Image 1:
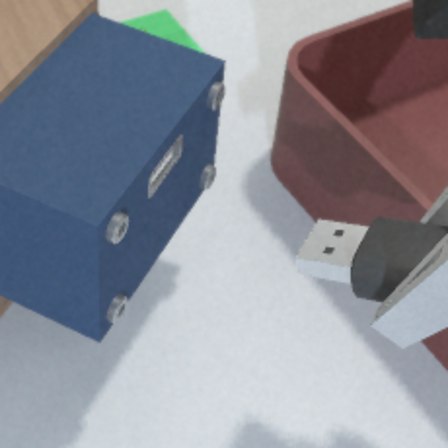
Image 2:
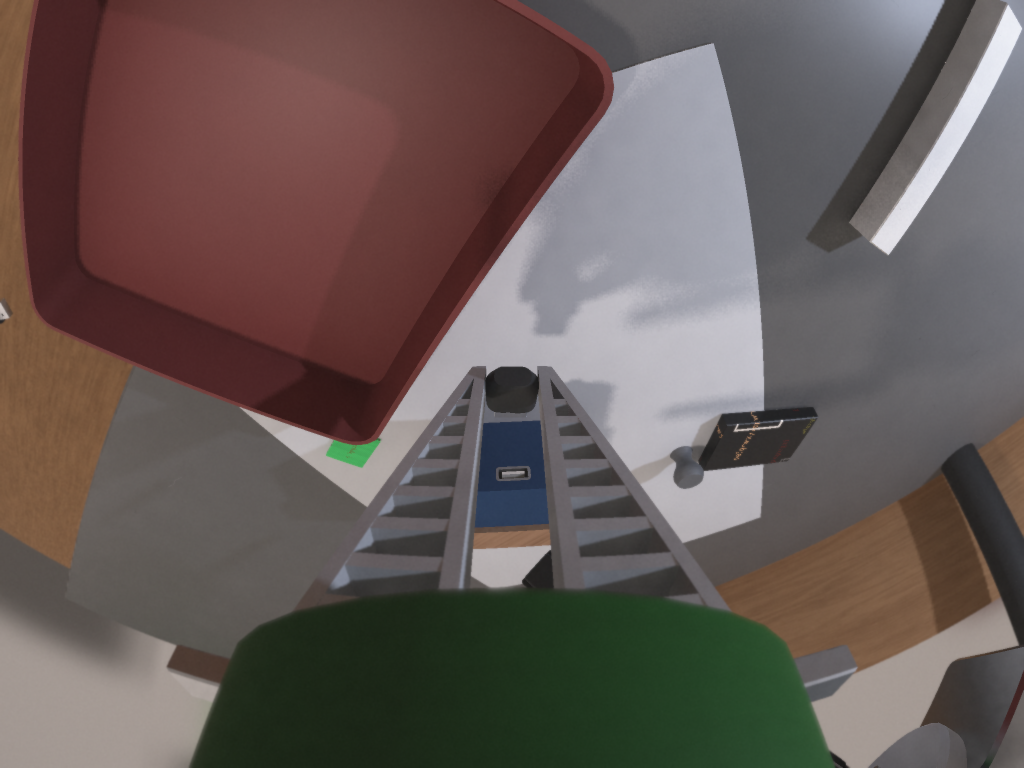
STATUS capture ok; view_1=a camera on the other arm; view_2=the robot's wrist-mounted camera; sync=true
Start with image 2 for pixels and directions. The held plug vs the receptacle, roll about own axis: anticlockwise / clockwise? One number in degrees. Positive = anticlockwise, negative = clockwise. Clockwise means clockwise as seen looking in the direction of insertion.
-3

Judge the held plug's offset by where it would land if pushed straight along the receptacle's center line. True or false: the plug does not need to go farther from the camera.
True

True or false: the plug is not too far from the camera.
False

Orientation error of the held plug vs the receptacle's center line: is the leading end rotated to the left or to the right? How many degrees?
Left, 2 deg

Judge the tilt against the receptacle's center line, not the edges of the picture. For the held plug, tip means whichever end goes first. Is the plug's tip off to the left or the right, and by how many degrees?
The left, 2°

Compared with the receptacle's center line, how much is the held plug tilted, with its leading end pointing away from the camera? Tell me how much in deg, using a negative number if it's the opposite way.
19

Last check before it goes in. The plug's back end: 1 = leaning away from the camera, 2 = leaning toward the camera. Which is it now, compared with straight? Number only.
2

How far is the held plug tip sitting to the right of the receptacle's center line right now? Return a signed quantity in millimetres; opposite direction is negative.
-1.2

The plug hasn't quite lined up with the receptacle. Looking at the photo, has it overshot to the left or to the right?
It has overshot to the left.
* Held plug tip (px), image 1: [308, 246]
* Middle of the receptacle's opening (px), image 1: [165, 165]
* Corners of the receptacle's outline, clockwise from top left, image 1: [180, 138], [178, 155], [150, 193], [151, 177]
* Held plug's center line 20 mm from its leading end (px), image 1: [407, 263]
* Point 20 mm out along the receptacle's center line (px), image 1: [256, 202]
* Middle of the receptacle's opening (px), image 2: [513, 473]
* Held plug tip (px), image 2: [510, 412]
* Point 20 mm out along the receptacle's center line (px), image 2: [513, 445]
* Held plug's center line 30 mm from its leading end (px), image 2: [512, 378]
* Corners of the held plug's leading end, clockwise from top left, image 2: [494, 406], [526, 406], [526, 417], [494, 417]
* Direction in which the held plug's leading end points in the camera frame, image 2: [-0.03, 0.41, 0.91]
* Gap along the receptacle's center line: 31.7 mm
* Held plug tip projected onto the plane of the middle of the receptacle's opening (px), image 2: [510, 459]
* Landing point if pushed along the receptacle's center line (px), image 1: [165, 187]

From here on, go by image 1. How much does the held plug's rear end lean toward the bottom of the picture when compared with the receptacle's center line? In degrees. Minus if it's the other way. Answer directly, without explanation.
-12
